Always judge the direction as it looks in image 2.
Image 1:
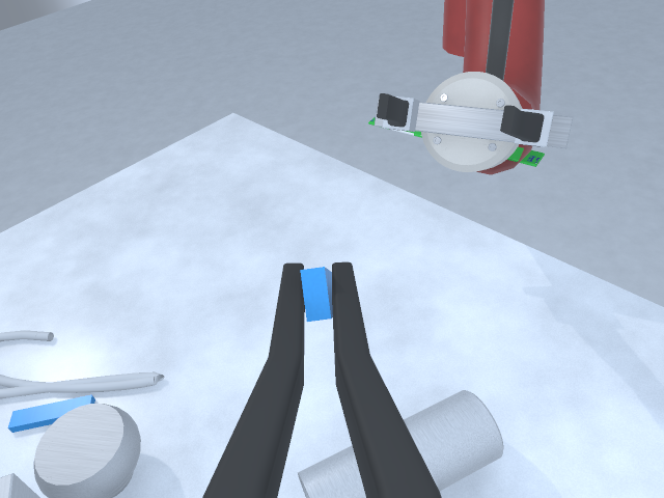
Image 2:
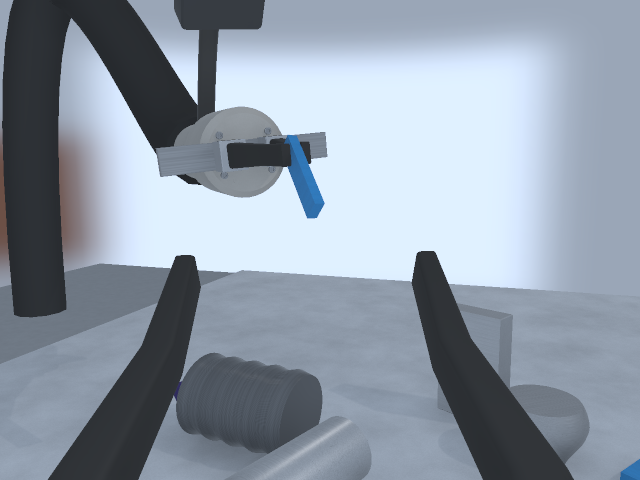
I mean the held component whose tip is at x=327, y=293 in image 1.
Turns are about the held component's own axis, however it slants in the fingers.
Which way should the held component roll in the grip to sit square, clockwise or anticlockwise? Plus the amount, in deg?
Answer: 7 deg anticlockwise
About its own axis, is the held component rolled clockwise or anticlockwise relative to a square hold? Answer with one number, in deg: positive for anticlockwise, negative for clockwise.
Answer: -7
